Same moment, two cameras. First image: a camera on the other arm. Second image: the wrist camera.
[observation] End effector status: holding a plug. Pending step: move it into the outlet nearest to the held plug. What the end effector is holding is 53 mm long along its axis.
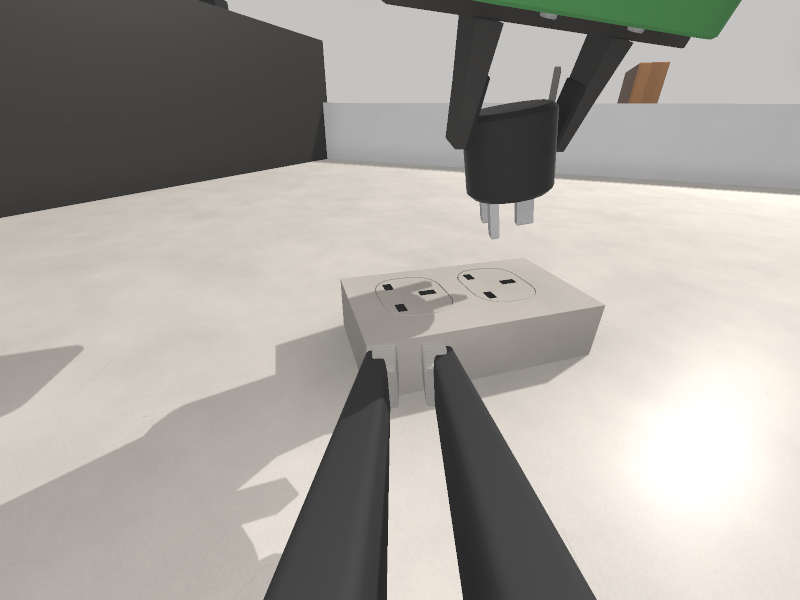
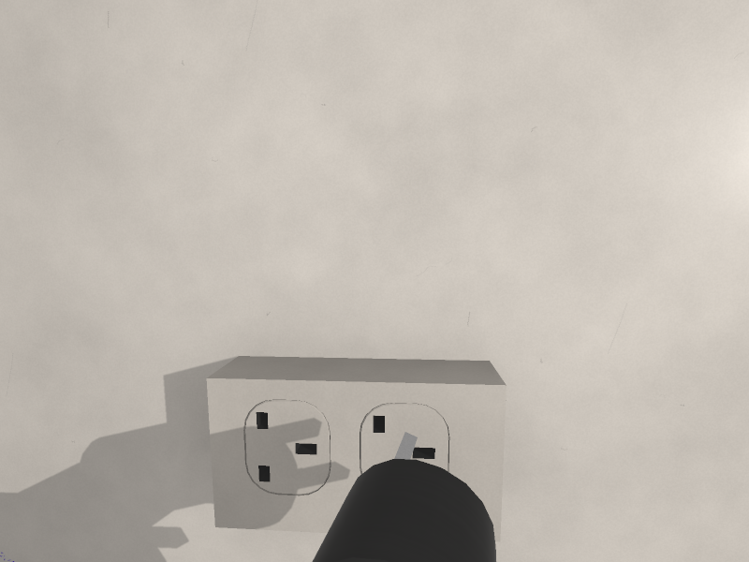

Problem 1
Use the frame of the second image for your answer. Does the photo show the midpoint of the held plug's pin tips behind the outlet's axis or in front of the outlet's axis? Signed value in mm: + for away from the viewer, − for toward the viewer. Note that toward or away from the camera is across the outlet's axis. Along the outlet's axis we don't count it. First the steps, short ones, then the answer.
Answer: The second image: leading end at [425, 486], outlet at [404, 452]
The first image: leading end at [508, 225], outlet at [495, 283]
Let g be the gap along the axis, d the offset away from the second image's camera, and s the offset to the right in the second image
s ≈ 6.9 mm
In the second image it looks 9.3 mm out along the axis: 0.51 g + 0.86 d - 0.04 s = 9.3
In the first image it looks 29.4 mm out along the axis: 0.91 g - 0.33 d + 0.25 s = 29.4
Solving: g = 28.4 mm, d = -5.7 mm
Final answer: -5.7
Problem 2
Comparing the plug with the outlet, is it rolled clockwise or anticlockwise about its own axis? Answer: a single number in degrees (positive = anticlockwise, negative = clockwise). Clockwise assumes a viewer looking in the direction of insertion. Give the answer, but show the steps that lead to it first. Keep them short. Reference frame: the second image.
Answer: Across its leading end, its midline runs from [390, 469] to [461, 504]
Matched to the outlet, that would run from [388, 480] to [464, 493]
So it's rolled about 19° clockwise
Final answer: -19
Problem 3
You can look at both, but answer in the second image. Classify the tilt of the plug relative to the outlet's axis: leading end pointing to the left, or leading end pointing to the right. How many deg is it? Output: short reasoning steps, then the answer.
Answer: Leading end at [425, 486]
20 mm back along its center line: [414, 535]
If it were straight, that would be at [429, 537]
The difference has a component of 15.4 px to the left
At about 3.97 px/mm, that's 15.4 / 3.97 = 3.9 mm
Its tail end leans asin(3.9 / 20) = 11° that way, so its leading end points to the right
Final answer: 11 degrees right
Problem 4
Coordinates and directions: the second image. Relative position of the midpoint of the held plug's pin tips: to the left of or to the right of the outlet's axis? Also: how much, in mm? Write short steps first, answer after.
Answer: Leading end at [425, 486], outlet at [404, 452]
Gap along the axis ≈ 28.4 mm
Pushed straight in, it lands at [421, 438]
Its miss has a component of 18.2 px to the right
Scale that way ≈ 2.64 px/mm
Offset = 18.2 / 2.64 = 6.9 mm
Final answer: 6.9 mm right
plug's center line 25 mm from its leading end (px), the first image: [508, 174]
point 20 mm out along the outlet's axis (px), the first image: [500, 246]
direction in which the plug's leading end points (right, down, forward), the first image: [0.17, 0.84, 0.52]
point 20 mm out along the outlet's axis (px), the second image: [403, 486]
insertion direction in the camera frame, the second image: [0.07, -0.12, 0.99]
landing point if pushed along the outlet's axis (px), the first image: [500, 277]
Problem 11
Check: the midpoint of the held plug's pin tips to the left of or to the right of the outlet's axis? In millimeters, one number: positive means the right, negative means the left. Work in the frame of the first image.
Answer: 2.1
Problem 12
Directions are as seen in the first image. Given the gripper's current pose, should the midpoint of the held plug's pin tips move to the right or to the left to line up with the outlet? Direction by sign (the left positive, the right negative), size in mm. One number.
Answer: 2.1
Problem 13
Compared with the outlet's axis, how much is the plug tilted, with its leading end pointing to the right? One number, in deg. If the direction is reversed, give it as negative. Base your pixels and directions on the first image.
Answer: 9
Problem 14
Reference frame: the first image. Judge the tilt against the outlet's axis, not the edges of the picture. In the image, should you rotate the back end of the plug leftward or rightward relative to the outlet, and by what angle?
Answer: Rightward, 9°
